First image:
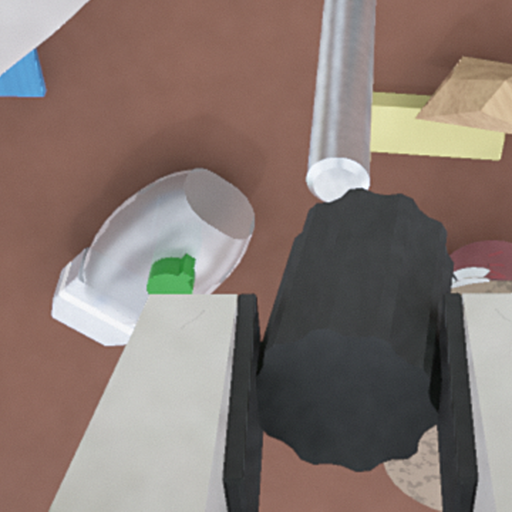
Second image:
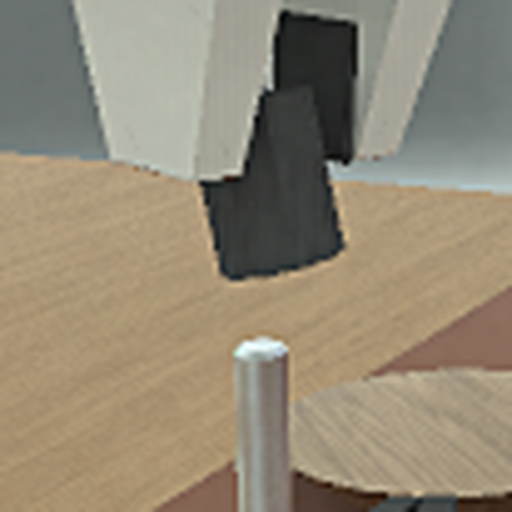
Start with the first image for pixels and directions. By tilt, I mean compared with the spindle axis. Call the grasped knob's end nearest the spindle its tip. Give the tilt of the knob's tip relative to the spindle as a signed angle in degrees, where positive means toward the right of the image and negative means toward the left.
+6°
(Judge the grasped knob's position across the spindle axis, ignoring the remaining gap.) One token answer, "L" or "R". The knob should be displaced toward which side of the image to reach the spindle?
L
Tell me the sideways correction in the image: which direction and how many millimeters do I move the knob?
Left, 3.8 mm
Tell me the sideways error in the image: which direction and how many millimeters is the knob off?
Right, 3.8 mm
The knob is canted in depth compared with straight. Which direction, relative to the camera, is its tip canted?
Away from the camera
